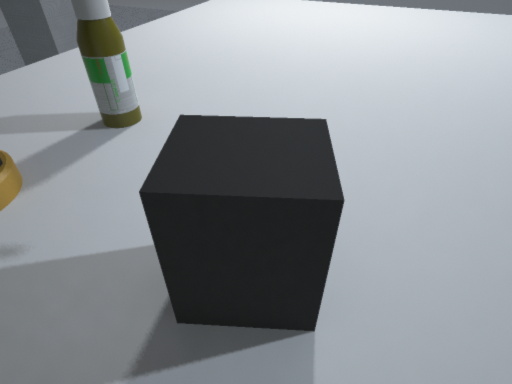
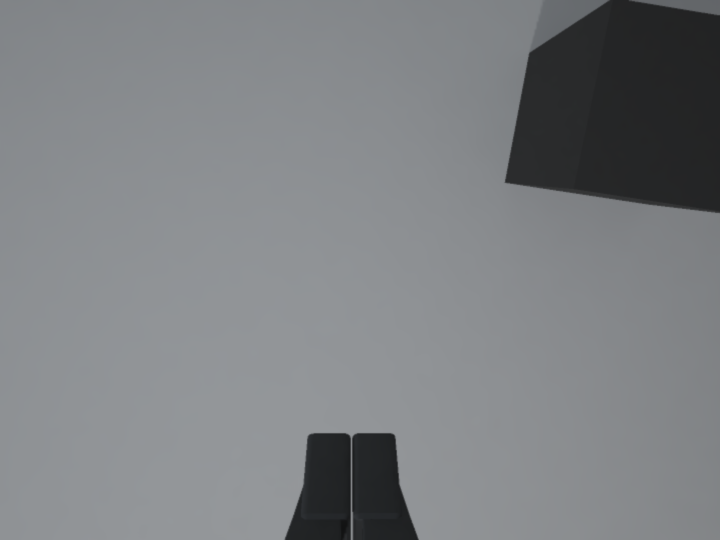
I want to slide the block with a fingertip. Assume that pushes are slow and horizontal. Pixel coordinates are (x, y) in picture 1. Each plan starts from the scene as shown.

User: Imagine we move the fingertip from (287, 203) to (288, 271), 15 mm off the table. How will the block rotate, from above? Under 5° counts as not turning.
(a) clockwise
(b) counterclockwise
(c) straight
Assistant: a

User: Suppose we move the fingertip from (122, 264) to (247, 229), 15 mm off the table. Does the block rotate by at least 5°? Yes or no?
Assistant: Yes

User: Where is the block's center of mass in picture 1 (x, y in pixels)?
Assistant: (248, 225)
